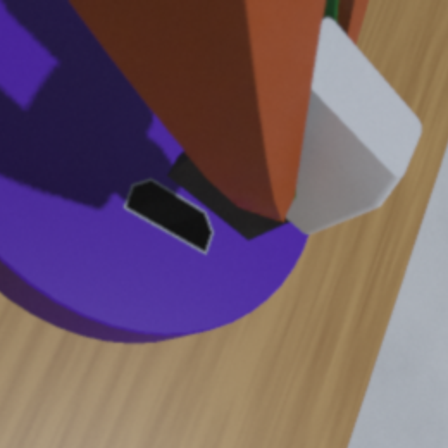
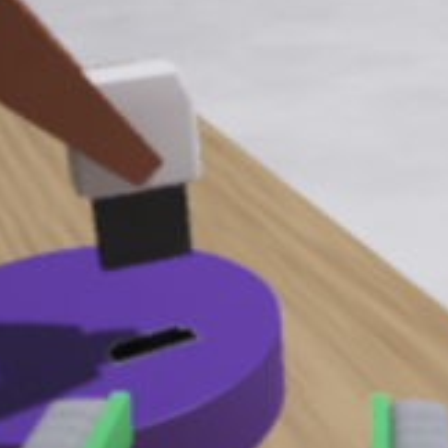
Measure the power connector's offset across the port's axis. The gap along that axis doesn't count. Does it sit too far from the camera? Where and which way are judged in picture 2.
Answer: No.
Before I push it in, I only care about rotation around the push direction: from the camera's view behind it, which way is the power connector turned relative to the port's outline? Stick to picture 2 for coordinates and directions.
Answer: Clockwise
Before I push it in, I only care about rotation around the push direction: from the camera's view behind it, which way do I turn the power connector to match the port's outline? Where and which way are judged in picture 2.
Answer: Counterclockwise
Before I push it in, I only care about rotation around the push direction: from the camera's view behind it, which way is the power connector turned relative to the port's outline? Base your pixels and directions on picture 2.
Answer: Clockwise
